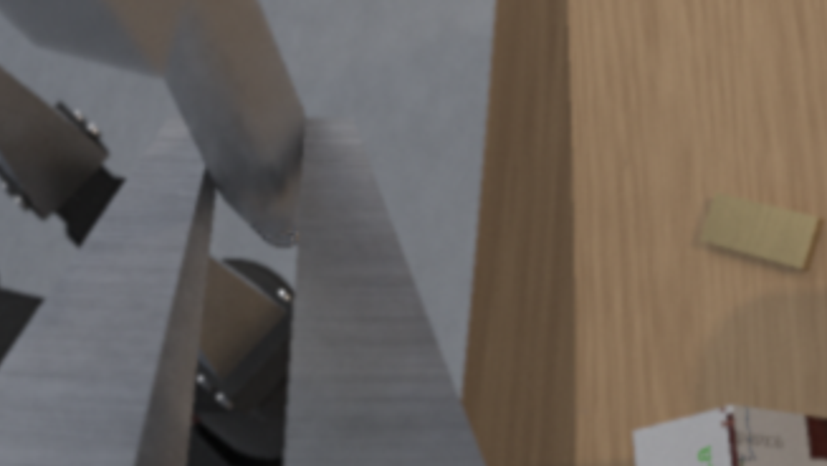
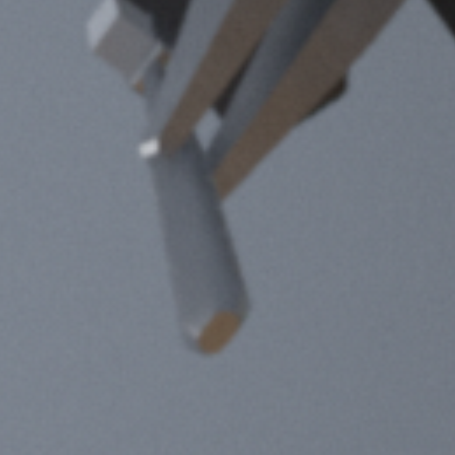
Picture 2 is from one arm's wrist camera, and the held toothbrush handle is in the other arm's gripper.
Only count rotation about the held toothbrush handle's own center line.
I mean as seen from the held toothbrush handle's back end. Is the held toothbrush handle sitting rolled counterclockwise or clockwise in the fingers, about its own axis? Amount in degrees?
13 degrees clockwise

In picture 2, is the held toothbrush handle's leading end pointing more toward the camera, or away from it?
Toward

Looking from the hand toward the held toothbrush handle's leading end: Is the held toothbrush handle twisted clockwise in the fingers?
Yes

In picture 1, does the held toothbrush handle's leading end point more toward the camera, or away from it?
Away
